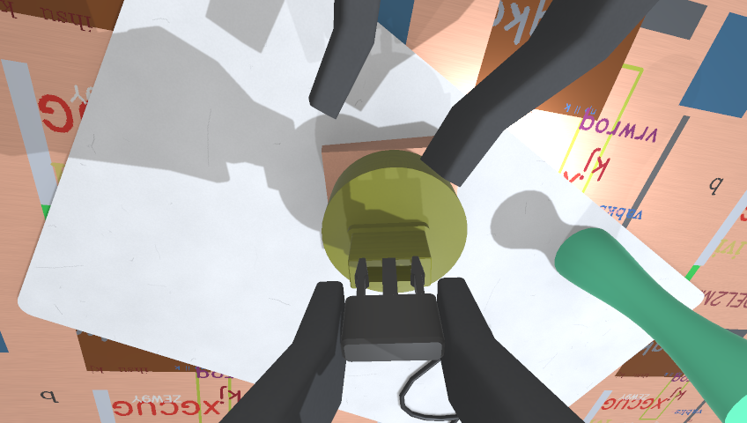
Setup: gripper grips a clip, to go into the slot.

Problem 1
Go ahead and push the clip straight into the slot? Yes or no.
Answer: No. Swing the clip's tail end 4° toward the viewer, pivoting on its tip. Move the clip 5.5 mm away from the viewer. Then guide it straight in.
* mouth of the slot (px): (390, 273)
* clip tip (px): (389, 263)
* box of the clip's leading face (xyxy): [358, 255, 418, 271]
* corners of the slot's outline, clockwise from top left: (356, 267), (423, 265), (422, 280), (358, 282)
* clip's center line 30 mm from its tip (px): (392, 333)
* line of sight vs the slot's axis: 38°
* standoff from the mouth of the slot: 1.3 mm
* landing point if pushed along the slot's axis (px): (388, 261)
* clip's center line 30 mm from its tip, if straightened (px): (391, 328)
